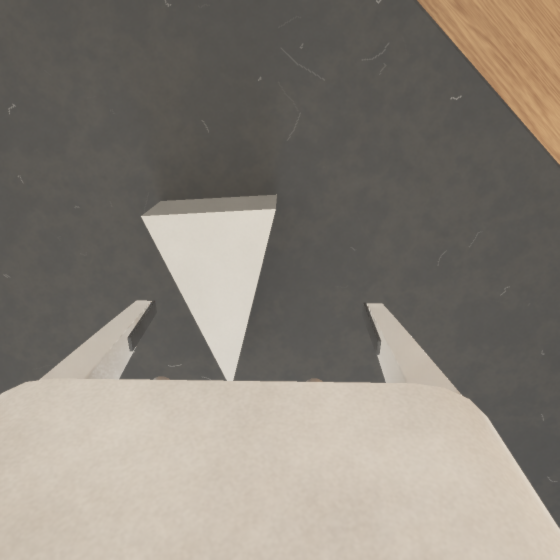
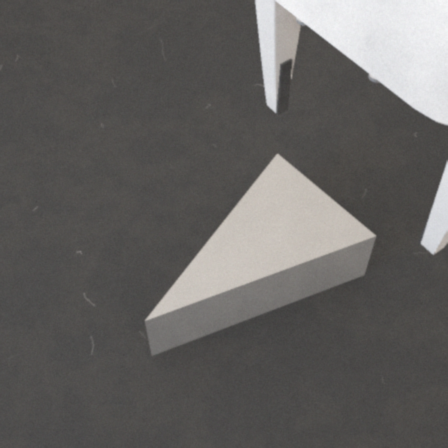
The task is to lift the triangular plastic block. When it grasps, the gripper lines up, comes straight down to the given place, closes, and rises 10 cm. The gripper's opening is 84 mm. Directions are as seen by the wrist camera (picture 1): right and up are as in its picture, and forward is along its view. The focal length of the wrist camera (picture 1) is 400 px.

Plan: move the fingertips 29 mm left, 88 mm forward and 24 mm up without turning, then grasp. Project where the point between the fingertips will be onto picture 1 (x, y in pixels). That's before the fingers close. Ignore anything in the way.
[219, 258]

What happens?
It's held firmly, and lifts cleanly.

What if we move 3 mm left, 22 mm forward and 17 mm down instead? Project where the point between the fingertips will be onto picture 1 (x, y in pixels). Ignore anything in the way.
[254, 340]

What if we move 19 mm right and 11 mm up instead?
[305, 280]

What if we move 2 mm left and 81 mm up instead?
[255, 109]

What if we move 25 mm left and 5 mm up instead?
[196, 294]

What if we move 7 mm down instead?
[259, 324]

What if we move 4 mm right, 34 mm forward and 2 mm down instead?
[271, 305]

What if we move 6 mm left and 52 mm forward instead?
[252, 300]

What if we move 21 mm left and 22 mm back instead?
[197, 311]
